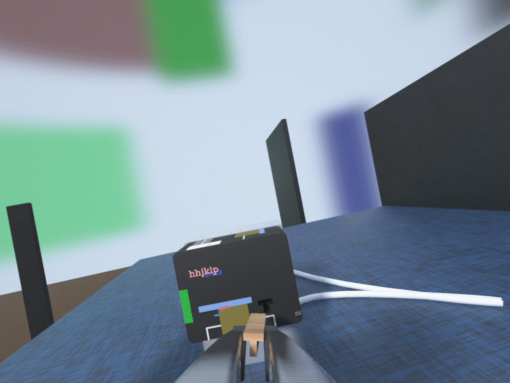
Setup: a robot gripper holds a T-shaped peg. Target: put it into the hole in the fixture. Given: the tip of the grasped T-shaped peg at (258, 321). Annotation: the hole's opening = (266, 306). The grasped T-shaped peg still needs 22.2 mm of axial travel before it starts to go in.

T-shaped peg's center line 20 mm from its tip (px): (255, 333)
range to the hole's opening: 16.6 cm
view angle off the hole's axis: 26°
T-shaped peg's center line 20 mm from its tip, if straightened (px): (258, 346)
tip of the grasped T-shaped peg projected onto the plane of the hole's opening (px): (257, 302)
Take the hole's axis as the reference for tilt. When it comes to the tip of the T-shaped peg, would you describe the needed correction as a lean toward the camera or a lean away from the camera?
Toward
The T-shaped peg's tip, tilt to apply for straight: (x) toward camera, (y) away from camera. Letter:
x
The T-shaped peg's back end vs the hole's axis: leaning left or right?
left
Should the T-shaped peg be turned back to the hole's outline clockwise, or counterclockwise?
counterclockwise
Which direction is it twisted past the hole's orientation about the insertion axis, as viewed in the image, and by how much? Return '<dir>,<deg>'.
clockwise,11
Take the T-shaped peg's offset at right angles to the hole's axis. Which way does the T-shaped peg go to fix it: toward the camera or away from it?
Away from the camera, 3.1 mm.
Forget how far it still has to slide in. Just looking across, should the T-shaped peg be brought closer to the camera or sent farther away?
farther away
